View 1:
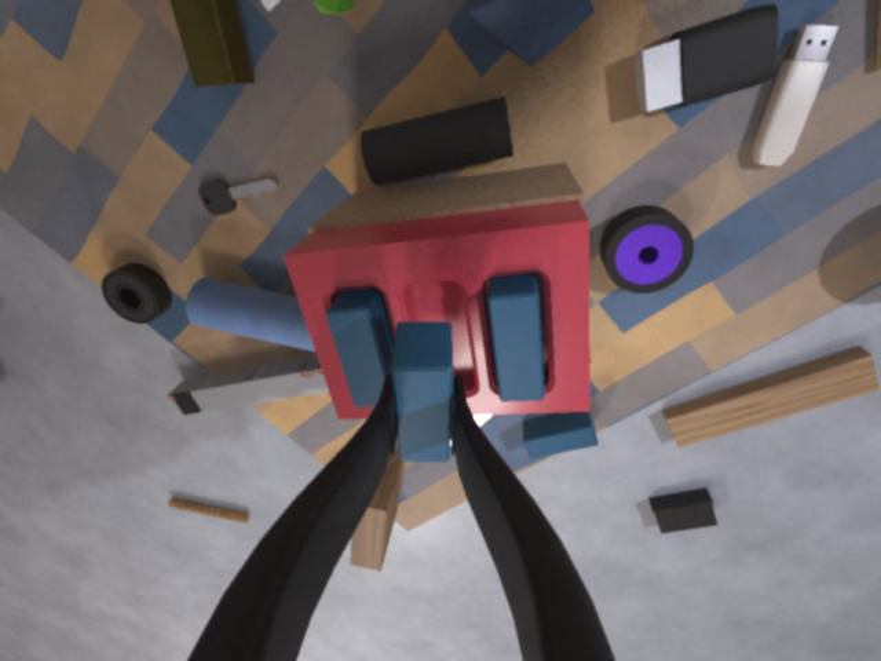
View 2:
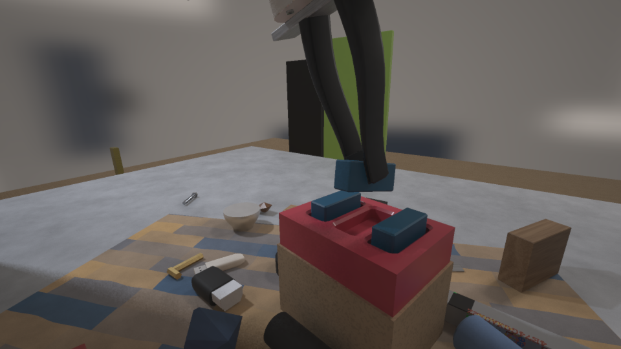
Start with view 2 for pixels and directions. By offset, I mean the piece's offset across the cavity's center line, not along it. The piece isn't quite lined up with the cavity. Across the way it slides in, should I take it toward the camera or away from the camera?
away
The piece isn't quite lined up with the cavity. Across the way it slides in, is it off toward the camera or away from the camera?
toward
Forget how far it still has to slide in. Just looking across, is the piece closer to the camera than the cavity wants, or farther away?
closer
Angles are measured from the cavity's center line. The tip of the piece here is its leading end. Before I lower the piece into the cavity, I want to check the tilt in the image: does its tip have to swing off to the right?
Yes
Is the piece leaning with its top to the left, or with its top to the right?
Top to the right
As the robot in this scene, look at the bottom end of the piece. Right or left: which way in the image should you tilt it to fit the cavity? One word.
right
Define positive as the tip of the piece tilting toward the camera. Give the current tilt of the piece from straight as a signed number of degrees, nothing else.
13
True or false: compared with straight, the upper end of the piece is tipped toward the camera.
False
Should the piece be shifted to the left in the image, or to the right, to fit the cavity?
It should be shifted to the right.
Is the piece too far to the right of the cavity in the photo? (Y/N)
N
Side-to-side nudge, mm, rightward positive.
1.7 mm
